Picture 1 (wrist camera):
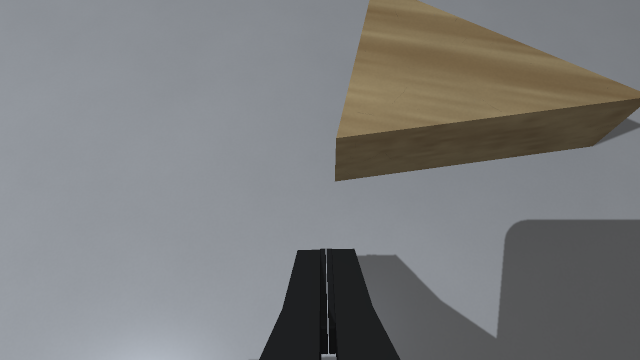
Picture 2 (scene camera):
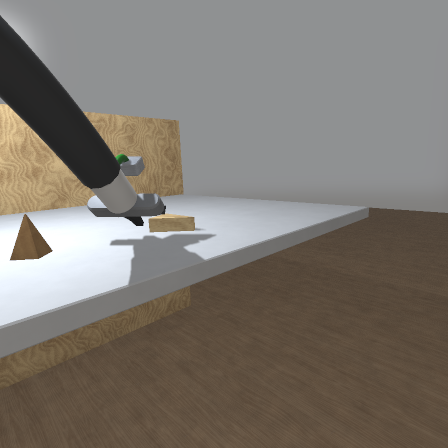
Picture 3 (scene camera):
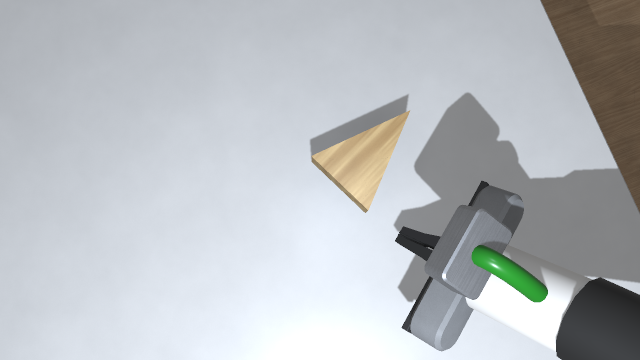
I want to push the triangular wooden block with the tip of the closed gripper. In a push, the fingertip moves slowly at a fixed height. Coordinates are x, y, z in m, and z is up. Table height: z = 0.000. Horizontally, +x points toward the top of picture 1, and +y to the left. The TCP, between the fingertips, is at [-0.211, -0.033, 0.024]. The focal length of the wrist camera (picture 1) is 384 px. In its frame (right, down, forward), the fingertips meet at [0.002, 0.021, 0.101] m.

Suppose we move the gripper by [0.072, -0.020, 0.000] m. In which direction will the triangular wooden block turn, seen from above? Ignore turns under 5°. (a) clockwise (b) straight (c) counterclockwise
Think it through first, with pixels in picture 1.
The push goes from [326, 259] to [384, 51].
In picture 1, it goes mostly up.
The center of mass is at [438, 94]. Projected to the push's height, it's at [445, 76].
The push's line passes left of the center of mass.
Pushing up, left of the center of mass, turns it clockwise.
Answer: a

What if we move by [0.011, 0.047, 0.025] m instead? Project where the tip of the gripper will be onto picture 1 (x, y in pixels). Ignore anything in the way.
[111, 181]
